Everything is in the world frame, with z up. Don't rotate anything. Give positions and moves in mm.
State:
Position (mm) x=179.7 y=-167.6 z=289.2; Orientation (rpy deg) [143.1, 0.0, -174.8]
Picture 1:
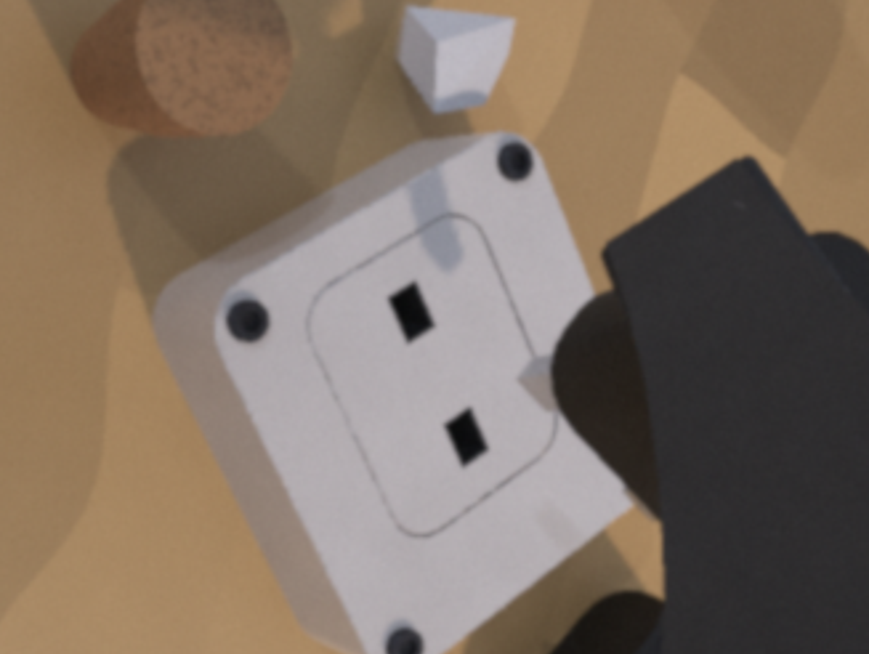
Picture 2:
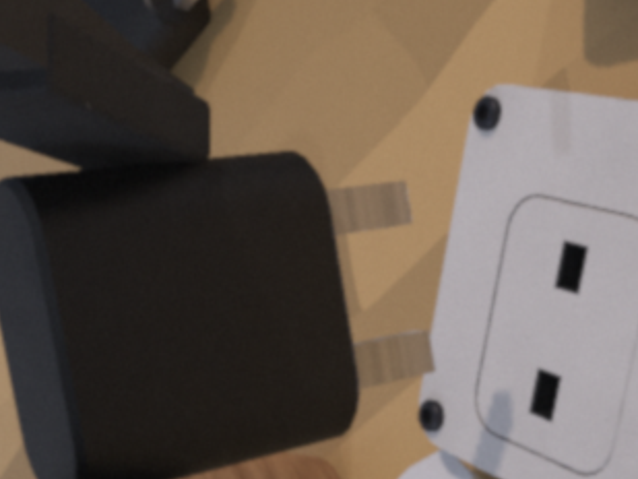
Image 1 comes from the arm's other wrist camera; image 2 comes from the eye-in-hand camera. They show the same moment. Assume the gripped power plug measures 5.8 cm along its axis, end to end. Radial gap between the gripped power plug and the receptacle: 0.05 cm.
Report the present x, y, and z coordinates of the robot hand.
x=179.7 y=-167.6 z=289.2

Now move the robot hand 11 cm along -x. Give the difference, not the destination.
x=-110.0 y=0.0 z=0.0

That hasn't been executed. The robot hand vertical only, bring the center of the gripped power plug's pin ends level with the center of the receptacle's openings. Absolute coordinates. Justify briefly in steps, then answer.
Now at x=179.7 y=-167.6 z=289.2
Move by x=0.0 y=0.0 z=-32.6
x: 179.7 + 0.0 = 179.7
y: -167.6 + 0.0 = -167.6
z: 289.2 - 32.6 = 256.6
Answer: x=179.7 y=-167.6 z=256.6
